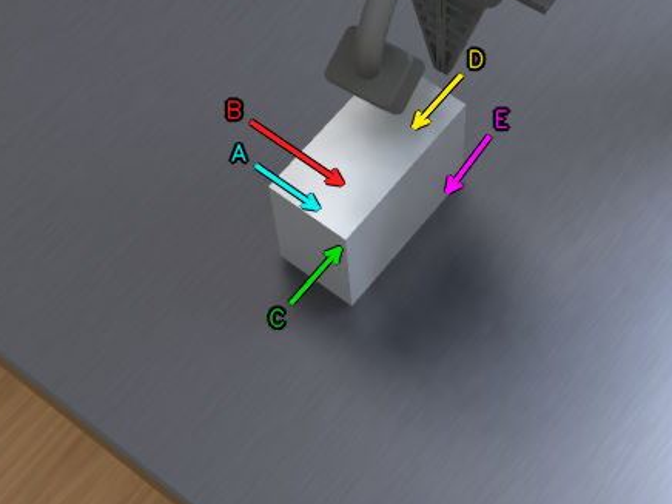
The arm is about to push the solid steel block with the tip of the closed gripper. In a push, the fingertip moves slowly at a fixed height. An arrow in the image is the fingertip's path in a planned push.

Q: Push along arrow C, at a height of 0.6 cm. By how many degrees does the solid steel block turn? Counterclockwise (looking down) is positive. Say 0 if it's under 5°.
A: 0
